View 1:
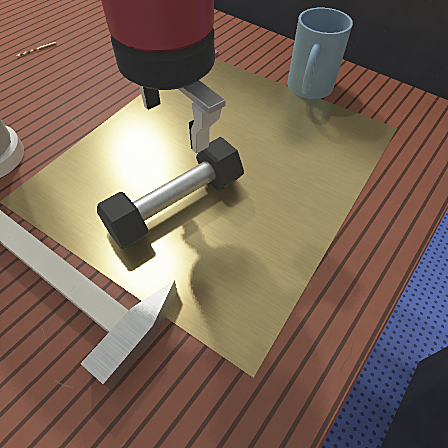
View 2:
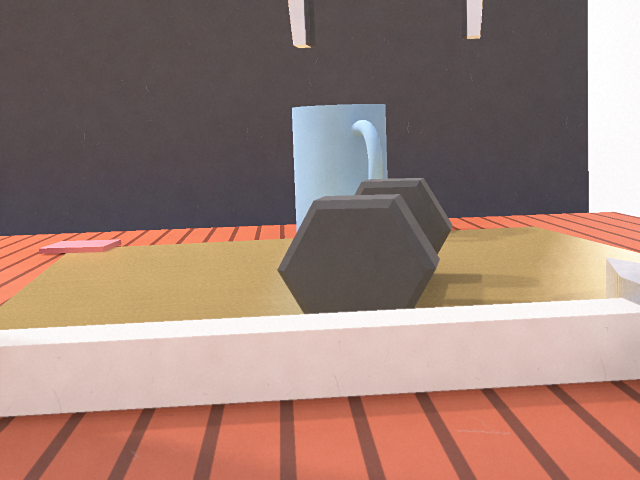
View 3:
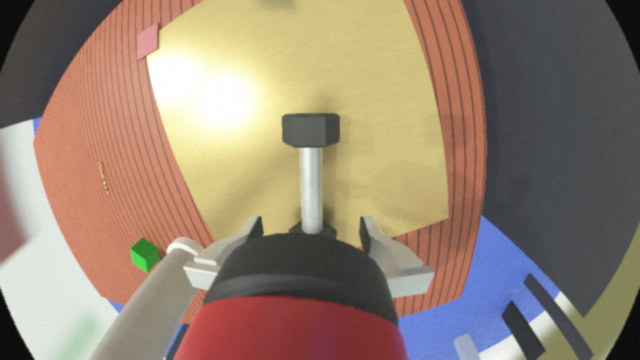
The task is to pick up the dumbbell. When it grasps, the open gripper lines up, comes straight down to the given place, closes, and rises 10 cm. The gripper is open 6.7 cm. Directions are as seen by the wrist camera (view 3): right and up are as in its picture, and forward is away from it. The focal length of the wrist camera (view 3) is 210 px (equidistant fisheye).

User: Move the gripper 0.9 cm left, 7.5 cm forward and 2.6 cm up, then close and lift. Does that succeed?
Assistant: No.

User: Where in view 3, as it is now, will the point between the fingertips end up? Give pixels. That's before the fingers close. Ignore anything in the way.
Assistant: (305, 185)

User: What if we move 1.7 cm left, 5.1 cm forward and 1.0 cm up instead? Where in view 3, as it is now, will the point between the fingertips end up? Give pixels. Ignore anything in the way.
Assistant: (294, 202)

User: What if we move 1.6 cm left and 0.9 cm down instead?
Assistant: (286, 237)
